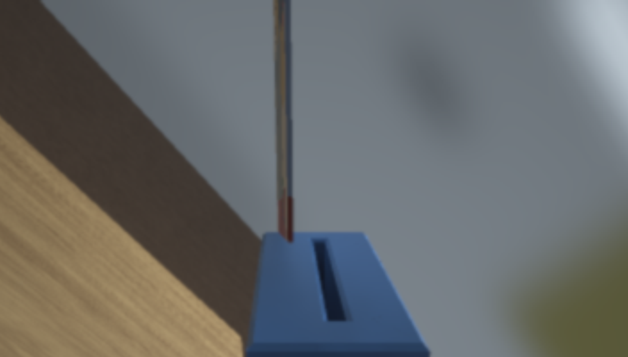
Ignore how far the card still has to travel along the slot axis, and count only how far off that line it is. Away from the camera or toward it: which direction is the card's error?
Away from the camera.

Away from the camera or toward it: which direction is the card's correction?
Toward the camera.

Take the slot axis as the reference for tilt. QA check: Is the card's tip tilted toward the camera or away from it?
The tip is tilted 9° toward the camera.

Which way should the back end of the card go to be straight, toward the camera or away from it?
Toward the camera, by 9°.

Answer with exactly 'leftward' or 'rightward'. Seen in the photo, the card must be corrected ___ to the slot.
rightward

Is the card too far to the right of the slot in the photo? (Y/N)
N
